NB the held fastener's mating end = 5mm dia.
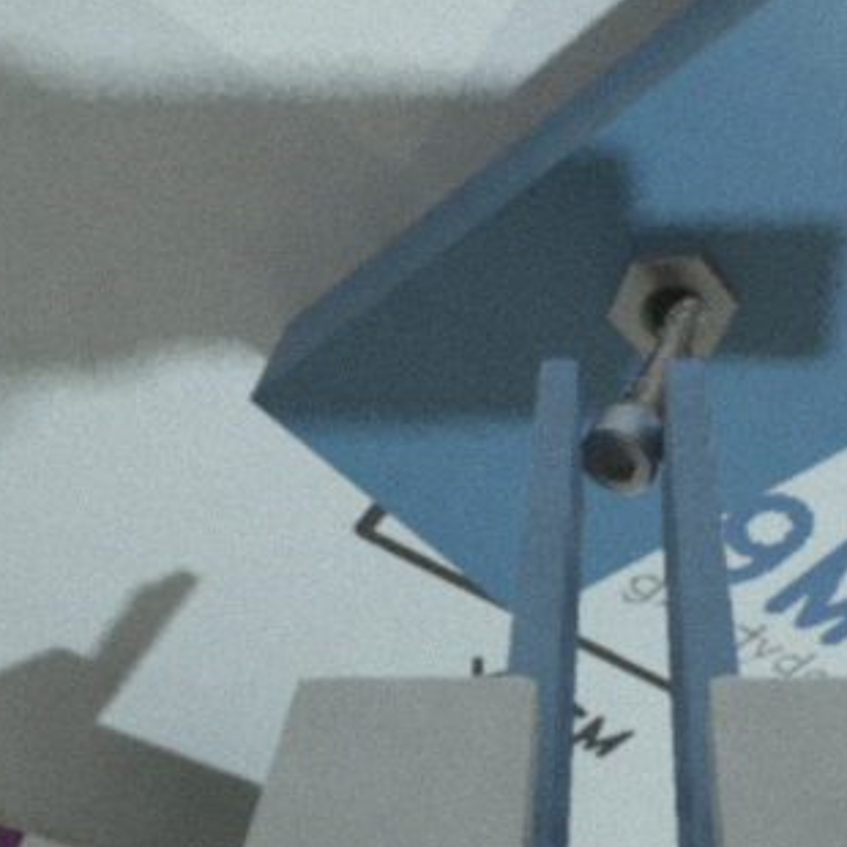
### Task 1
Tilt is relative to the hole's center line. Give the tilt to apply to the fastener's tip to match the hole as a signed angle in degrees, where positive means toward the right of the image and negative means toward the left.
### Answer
-17°
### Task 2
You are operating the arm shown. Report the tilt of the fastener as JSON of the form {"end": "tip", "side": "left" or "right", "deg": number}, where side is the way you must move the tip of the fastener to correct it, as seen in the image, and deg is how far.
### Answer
{"end": "tip", "side": "left", "deg": 17}
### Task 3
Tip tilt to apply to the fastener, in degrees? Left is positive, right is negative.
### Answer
+17°
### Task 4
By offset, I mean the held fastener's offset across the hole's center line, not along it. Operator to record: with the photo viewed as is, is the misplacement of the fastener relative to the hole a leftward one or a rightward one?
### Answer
Rightward
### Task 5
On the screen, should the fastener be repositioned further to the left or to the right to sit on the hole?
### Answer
It should be repositioned further to the left.
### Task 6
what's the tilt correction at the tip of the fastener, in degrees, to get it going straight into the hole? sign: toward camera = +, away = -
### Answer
+3°
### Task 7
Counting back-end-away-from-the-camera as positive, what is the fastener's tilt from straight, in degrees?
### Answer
-3 degrees
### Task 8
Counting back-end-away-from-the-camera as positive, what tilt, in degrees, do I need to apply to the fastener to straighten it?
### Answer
3 degrees
